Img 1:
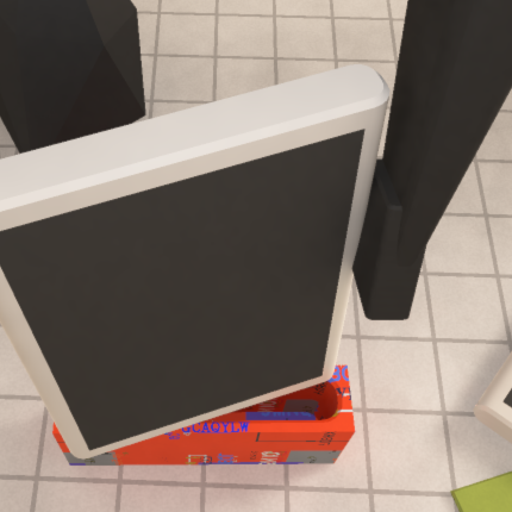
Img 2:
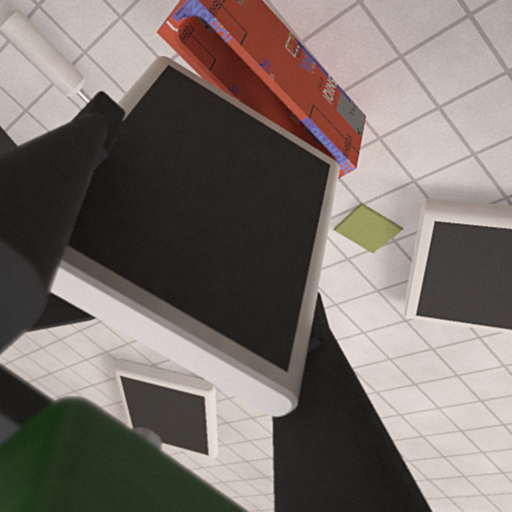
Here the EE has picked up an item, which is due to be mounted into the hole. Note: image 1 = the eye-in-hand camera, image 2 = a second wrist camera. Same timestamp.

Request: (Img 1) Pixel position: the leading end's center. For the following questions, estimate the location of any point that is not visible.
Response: (202, 403)

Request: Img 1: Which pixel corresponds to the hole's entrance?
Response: (203, 398)

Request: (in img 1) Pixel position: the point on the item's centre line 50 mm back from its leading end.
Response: (189, 295)

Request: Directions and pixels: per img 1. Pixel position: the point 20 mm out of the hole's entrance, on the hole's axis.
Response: (204, 370)

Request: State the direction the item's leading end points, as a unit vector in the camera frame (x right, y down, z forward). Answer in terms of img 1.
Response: [0.07, 0.58, 0.81]

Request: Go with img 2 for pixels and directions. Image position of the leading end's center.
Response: (246, 120)

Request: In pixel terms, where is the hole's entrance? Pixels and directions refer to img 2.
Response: (259, 102)

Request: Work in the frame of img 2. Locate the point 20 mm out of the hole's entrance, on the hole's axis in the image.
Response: (245, 138)

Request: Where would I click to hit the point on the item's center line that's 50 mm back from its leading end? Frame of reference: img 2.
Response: (205, 208)

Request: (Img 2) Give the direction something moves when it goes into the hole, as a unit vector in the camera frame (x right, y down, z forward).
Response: [0.29, -0.68, 0.67]

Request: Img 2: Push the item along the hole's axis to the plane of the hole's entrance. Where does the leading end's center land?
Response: (251, 108)

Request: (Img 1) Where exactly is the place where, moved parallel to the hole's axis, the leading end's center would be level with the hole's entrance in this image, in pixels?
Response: (202, 412)

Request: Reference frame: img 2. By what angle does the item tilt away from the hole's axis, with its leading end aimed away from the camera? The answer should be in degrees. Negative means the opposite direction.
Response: +7

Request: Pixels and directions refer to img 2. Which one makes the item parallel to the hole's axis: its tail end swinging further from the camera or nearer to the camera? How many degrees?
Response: further, 7°

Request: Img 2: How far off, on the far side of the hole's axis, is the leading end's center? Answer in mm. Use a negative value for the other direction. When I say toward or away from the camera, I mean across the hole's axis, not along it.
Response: +3

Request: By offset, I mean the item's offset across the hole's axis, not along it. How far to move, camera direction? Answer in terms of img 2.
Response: 3 mm toward the camera.

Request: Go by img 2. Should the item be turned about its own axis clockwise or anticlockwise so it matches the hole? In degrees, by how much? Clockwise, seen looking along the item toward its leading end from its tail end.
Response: clockwise, 17°

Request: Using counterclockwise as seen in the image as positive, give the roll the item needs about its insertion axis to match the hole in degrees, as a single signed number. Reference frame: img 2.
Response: -17

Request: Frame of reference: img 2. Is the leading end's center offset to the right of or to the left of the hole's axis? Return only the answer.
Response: left

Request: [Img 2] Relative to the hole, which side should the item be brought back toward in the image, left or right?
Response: Right

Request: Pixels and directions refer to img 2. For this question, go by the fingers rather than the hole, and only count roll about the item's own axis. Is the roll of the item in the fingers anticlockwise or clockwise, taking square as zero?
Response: anticlockwise
